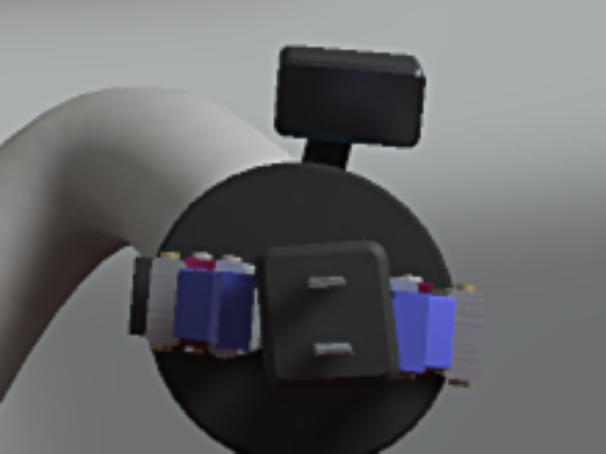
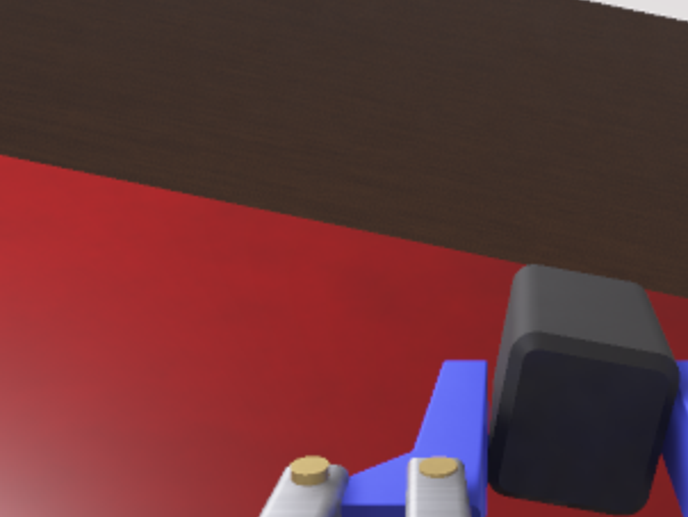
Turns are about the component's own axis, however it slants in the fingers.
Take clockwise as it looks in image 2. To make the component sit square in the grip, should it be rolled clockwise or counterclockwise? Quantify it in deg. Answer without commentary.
counterclockwise, 10°

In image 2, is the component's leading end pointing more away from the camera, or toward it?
away
